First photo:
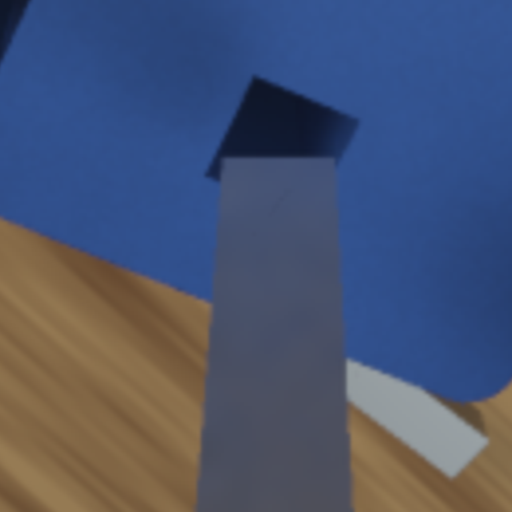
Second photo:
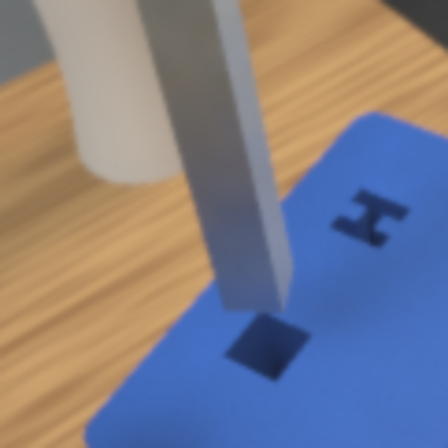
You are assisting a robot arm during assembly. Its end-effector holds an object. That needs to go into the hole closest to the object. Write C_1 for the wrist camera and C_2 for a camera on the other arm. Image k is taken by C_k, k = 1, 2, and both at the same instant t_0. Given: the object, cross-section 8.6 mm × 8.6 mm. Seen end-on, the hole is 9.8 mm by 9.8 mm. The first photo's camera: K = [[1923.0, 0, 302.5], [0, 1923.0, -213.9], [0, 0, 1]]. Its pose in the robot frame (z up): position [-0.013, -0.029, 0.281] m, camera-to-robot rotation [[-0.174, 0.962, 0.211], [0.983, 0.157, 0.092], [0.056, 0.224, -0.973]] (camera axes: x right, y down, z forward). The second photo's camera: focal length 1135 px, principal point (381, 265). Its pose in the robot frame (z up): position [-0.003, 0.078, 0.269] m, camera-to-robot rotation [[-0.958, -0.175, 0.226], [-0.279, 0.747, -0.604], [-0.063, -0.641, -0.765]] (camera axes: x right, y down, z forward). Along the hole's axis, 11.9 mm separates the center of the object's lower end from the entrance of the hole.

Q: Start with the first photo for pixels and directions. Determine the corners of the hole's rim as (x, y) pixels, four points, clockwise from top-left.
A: (254, 75), (360, 120), (310, 220), (204, 175)

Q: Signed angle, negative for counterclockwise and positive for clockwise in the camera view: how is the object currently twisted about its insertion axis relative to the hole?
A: -25°

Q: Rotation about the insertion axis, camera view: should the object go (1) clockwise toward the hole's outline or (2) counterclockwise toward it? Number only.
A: 1

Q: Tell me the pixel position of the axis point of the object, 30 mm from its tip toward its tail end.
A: (276, 429)

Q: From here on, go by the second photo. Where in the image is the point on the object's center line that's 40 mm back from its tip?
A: (204, 65)

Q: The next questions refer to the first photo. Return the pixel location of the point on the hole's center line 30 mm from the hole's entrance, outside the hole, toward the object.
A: (302, 326)

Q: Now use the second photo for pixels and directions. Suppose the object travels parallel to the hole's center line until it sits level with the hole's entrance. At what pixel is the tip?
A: (271, 340)

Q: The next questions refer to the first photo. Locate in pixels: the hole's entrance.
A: (282, 148)

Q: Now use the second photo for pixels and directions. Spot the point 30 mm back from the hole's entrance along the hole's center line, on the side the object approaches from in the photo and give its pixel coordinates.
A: (236, 209)

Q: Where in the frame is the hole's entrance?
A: (268, 345)

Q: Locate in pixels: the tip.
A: (259, 291)

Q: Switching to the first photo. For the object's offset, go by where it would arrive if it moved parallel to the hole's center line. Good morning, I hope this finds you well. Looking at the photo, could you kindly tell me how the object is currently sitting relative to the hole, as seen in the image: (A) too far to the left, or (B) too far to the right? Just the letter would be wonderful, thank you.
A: A

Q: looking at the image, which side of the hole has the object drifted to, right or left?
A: left

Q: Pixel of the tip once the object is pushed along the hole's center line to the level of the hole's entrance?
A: (272, 144)

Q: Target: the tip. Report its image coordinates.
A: (278, 206)

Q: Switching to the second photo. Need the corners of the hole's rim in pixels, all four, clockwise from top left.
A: (260, 310), (312, 335), (275, 382), (222, 355)
